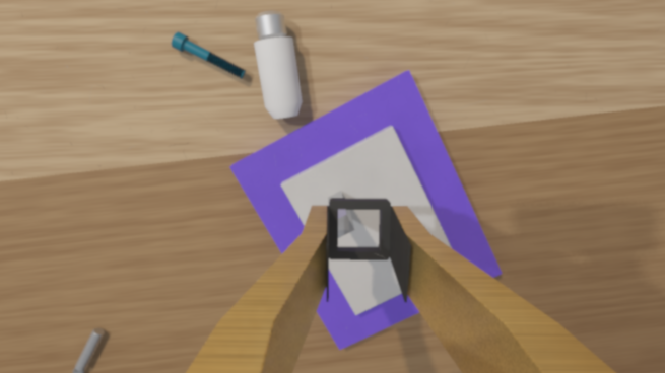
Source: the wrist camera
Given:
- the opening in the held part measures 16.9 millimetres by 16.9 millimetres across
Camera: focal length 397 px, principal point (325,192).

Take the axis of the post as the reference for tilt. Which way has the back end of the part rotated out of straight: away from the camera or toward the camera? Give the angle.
Toward the camera, 6°
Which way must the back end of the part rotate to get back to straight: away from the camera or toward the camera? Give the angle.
Away from the camera, 6°
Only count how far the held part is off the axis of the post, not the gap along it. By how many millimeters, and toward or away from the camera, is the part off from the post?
5 mm toward the camera.
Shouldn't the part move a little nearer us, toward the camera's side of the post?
No
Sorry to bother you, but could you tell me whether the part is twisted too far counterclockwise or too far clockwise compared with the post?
Clockwise
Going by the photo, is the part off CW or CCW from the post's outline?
It's off 28° CW.
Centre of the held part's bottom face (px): (358,226)
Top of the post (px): (342,226)
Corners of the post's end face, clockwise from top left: (329,222), (346,214), (355,230), (338,238)
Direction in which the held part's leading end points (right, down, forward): [0.01, -0.14, 0.99]
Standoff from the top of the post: 2.0 cm
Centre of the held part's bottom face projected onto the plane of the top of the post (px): (354,212)
